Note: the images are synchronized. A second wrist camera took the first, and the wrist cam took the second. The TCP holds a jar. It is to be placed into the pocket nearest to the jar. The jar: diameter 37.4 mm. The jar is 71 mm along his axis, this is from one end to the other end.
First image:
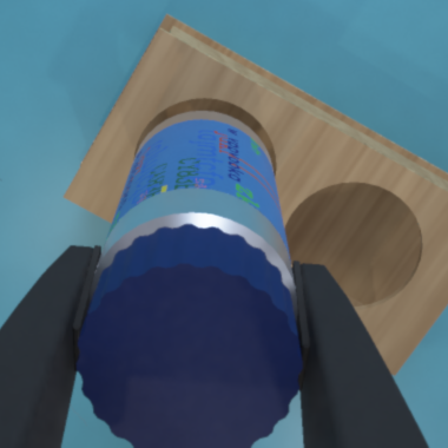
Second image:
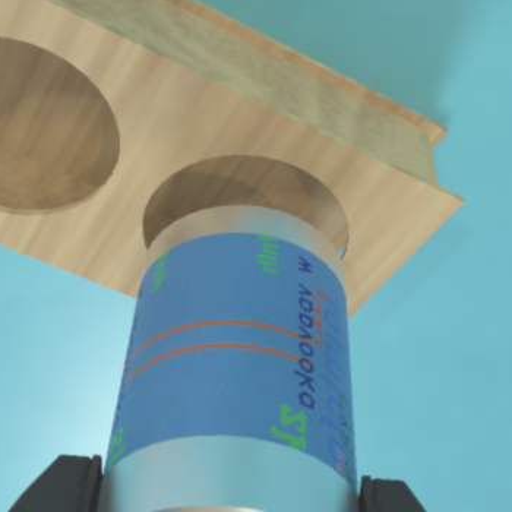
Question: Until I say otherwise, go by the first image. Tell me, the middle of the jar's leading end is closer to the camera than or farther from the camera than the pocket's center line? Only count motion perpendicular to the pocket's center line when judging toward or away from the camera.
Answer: closer
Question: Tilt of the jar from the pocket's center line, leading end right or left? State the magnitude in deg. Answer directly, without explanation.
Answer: 0°
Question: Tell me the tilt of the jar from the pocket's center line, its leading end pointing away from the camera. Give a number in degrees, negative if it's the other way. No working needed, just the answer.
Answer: 0
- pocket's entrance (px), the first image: (204, 166)
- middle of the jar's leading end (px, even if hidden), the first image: (202, 175)
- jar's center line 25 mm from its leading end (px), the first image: (199, 221)
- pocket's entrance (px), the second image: (244, 235)
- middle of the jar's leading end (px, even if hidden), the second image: (244, 272)
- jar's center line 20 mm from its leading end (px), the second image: (238, 358)
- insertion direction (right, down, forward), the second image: [0.06, -0.62, 0.78]
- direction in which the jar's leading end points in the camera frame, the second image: [0.06, -0.62, 0.78]
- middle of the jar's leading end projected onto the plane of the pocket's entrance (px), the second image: (246, 240)
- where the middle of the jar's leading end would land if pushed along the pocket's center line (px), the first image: (203, 162)
